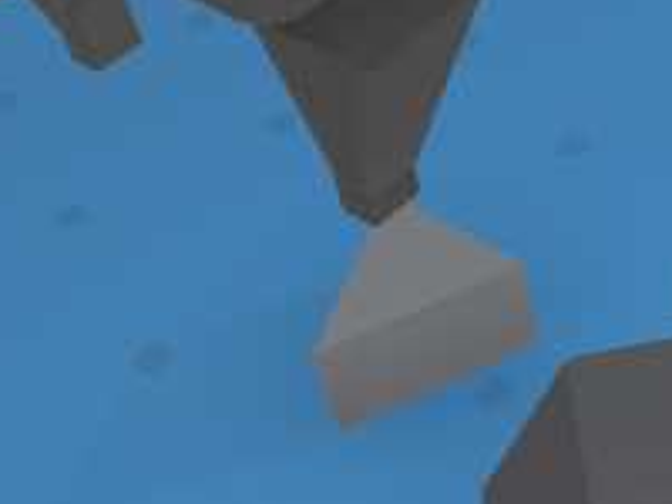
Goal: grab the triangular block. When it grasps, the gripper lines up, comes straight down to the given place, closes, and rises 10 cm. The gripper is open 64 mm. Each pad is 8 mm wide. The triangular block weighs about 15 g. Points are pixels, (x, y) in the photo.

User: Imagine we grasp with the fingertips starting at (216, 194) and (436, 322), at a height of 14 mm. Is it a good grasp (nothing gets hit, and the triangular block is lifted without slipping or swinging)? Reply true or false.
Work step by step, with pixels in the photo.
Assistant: Way in: a finger hits the triangular block at (473, 285).
Answer: false
